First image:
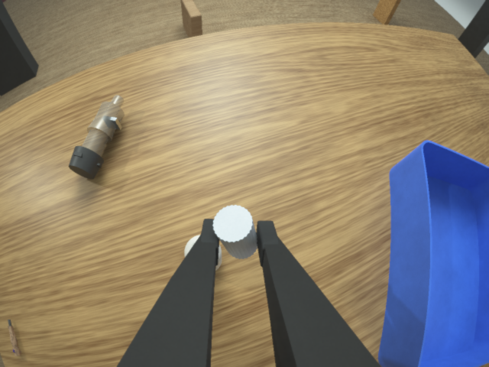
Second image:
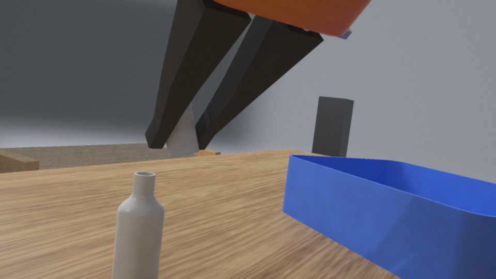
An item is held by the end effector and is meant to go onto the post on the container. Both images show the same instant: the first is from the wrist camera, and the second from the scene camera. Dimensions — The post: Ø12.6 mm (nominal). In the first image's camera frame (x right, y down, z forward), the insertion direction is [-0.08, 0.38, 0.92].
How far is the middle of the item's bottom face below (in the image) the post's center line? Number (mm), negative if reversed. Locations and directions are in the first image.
-2.5
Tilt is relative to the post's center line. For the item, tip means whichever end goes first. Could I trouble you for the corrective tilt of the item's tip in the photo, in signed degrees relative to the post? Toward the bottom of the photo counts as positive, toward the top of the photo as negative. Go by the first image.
-10°
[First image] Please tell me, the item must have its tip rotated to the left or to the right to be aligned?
To the left.
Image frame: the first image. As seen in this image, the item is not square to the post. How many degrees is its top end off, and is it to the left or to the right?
12 degrees, to the left
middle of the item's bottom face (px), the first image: (241, 243)
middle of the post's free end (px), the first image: (200, 248)
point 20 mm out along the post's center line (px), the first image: (196, 244)
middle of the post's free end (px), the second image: (145, 173)
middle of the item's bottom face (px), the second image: (183, 154)
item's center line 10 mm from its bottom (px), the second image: (181, 138)
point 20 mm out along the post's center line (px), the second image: (148, 140)
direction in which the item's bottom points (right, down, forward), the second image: [0.16, 0.98, 0.08]
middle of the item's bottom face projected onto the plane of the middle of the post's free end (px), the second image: (182, 172)
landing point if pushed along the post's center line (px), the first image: (240, 246)
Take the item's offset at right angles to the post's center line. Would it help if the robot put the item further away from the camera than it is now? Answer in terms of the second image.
No
